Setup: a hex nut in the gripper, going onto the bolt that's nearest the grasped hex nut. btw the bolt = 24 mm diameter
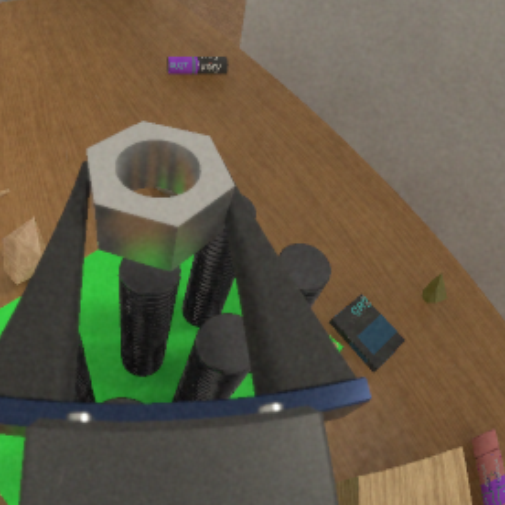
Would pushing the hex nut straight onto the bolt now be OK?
Yes. It's lined up and straight, so guide it straight on.
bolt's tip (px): (150, 268)
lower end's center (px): (154, 214)
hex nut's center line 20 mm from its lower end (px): (157, 167)
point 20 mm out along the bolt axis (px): (152, 235)
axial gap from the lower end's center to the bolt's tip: 30 mm
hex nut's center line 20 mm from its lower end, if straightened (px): (157, 167)
